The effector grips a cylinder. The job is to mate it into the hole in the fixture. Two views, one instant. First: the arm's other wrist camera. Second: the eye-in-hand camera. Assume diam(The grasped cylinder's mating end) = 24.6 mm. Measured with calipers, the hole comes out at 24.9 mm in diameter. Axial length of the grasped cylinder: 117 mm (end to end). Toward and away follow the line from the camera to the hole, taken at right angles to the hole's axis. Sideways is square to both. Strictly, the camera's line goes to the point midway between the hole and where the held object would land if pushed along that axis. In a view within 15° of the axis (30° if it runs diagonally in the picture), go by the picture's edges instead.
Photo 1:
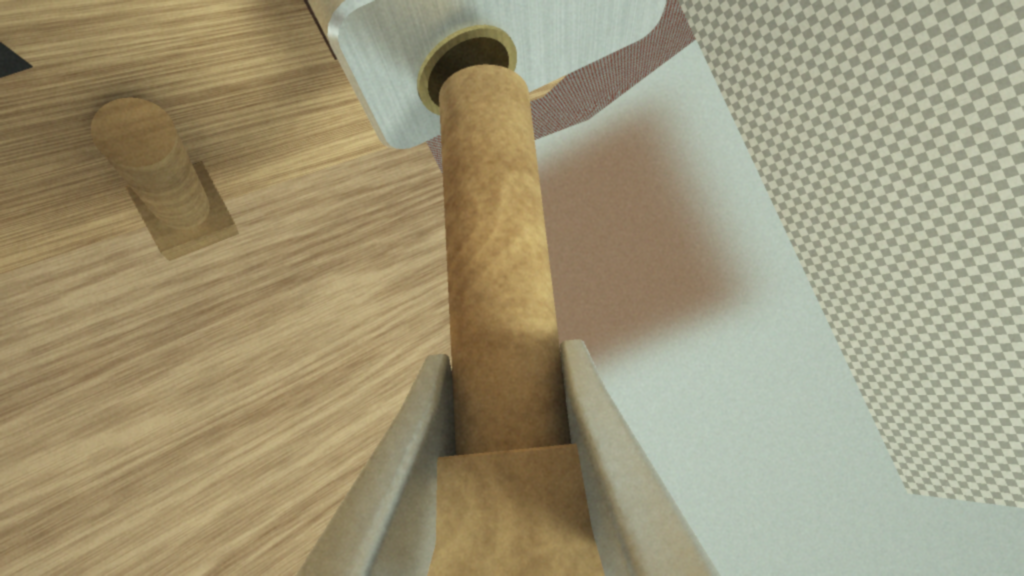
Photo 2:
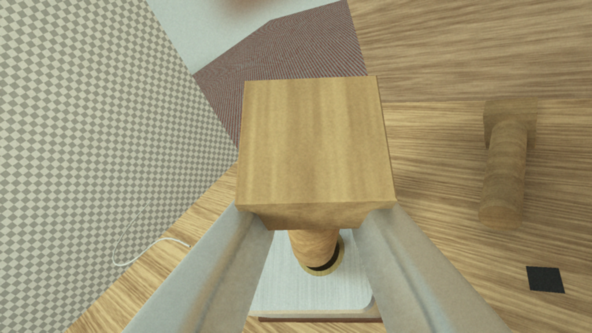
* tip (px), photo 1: (484, 97)
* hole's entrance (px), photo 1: (469, 75)
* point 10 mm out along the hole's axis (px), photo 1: (484, 101)
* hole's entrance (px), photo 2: (319, 249)
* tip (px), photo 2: (313, 245)
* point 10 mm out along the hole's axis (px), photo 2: (313, 245)
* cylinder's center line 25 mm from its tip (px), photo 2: (313, 233)
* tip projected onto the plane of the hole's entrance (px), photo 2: (318, 248)
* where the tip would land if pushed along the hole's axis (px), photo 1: (471, 77)

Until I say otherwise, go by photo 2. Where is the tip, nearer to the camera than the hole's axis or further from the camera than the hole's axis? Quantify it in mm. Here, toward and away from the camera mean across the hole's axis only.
further, 0.9 mm

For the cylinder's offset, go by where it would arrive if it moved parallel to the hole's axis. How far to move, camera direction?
0.9 mm toward the camera.

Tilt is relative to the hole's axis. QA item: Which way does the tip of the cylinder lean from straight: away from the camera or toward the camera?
The tip leans 19° away from the camera.

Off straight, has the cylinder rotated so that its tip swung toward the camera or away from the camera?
Away from the camera

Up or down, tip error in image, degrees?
Down 11°

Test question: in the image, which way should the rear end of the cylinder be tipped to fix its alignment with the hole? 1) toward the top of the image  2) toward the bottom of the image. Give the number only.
2
